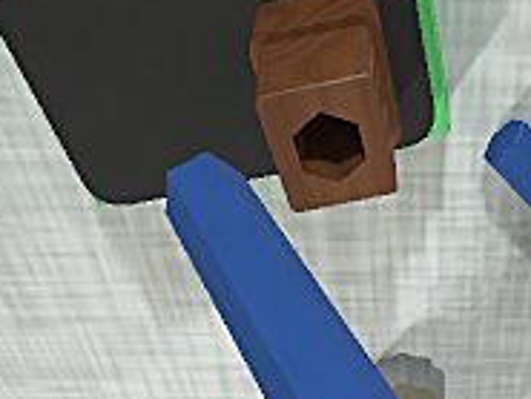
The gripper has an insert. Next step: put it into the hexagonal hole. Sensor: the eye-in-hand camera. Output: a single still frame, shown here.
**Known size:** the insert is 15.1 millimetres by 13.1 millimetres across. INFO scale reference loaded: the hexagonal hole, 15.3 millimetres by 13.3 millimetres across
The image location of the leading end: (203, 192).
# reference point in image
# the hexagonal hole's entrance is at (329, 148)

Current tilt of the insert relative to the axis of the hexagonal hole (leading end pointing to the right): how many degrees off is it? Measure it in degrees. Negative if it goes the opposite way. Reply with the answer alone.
-21
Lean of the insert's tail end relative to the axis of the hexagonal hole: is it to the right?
Yes
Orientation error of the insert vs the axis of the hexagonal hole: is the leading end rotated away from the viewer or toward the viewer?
Away
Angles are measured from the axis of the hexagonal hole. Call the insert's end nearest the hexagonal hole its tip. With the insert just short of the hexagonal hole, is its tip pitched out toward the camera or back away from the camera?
Back away from the camera
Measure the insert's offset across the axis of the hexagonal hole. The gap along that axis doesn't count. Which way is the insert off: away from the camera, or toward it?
toward
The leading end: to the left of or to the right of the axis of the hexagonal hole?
Left
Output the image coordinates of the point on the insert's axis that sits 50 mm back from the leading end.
(305, 359)
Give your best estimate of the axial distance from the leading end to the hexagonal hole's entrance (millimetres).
23.9 mm
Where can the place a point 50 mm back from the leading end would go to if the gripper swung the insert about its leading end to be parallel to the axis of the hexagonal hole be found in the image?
(172, 392)
